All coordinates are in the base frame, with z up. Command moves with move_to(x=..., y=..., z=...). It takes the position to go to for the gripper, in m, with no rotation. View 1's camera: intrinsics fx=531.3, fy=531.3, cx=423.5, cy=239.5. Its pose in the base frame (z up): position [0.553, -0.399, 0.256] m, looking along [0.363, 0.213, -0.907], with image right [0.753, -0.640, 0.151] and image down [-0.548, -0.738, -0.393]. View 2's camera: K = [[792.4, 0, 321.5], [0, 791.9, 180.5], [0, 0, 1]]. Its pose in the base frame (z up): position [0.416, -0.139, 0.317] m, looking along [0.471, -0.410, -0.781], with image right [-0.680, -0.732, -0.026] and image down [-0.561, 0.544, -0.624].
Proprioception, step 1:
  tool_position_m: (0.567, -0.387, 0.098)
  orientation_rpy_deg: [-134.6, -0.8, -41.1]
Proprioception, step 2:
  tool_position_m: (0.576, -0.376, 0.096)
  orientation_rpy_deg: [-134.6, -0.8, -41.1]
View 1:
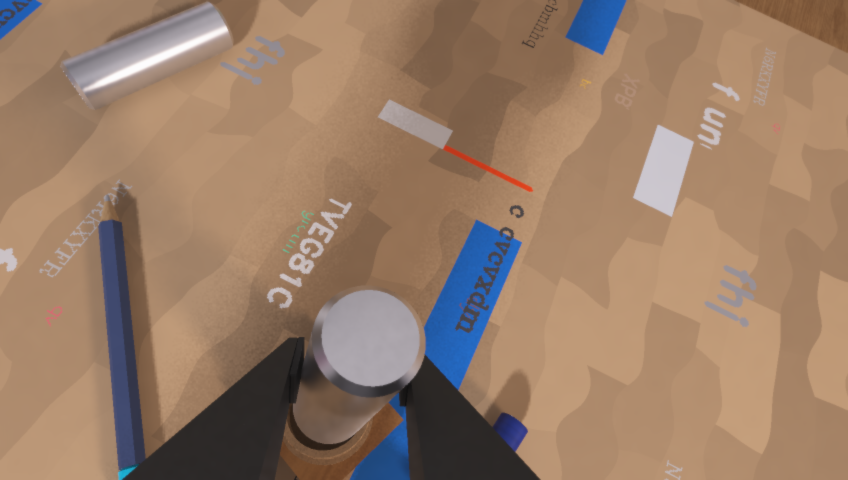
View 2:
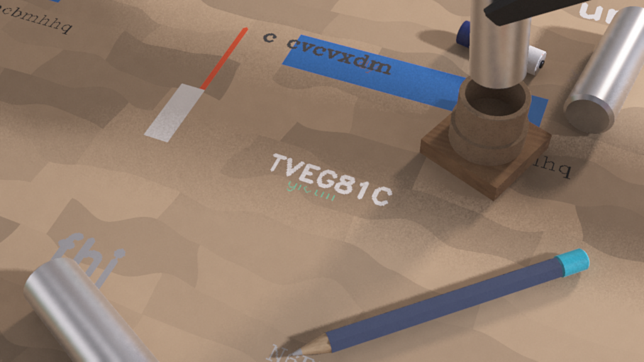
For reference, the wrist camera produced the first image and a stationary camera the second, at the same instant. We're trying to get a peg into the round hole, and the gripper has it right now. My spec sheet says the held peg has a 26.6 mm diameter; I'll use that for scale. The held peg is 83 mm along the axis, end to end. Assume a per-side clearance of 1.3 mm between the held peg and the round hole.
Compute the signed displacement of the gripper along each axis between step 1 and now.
(0.009, 0.011, -0.002)
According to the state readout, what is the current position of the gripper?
(0.576, -0.376, 0.096)
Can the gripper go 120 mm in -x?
move_to(x=0.456, y=-0.376, z=0.096)
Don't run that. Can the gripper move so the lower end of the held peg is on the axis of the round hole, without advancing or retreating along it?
move_to(x=0.574, y=-0.375, z=0.096)
